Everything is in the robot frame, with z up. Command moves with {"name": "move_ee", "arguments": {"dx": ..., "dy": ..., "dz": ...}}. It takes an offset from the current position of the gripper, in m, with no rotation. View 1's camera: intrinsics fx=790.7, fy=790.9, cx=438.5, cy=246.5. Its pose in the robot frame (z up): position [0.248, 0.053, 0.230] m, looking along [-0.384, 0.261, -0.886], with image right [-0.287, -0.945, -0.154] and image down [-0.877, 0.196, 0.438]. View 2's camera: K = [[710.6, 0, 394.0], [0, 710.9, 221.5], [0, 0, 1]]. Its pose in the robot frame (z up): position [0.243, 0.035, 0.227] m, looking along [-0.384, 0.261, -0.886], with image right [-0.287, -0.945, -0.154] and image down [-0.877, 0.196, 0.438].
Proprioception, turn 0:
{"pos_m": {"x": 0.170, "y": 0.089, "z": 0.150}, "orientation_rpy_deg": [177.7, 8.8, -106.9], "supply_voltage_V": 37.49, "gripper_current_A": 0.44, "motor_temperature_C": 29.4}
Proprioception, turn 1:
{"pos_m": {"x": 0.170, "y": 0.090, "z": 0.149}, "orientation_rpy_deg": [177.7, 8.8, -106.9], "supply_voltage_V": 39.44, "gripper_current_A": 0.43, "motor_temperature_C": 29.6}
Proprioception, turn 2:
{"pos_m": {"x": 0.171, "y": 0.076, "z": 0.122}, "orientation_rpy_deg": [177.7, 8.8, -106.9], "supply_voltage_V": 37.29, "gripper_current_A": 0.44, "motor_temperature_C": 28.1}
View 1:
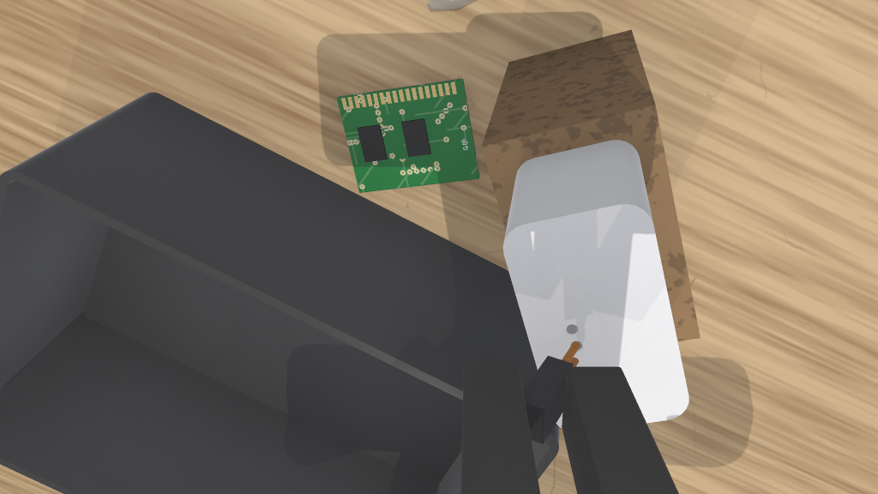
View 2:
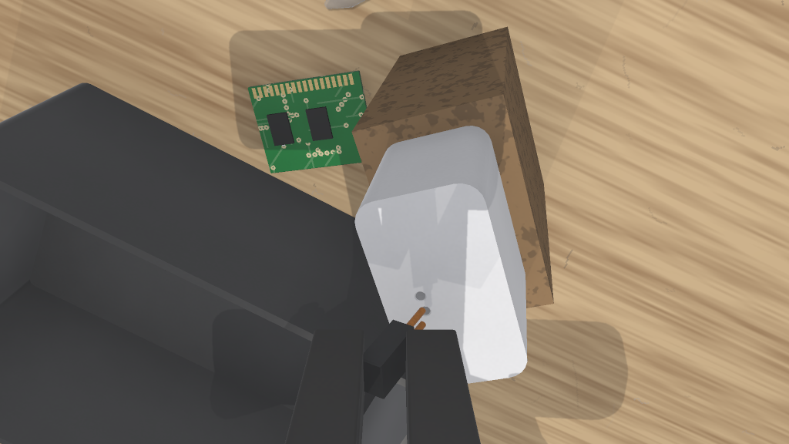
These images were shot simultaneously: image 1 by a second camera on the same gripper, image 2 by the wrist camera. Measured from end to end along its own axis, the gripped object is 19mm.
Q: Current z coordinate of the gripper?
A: 0.122
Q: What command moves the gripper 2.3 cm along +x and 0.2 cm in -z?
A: {"name": "move_ee", "arguments": {"dx": 0.023, "dy": 0.000, "dz": -0.002}}
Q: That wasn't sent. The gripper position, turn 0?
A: {"x": 0.170, "y": 0.089, "z": 0.150}
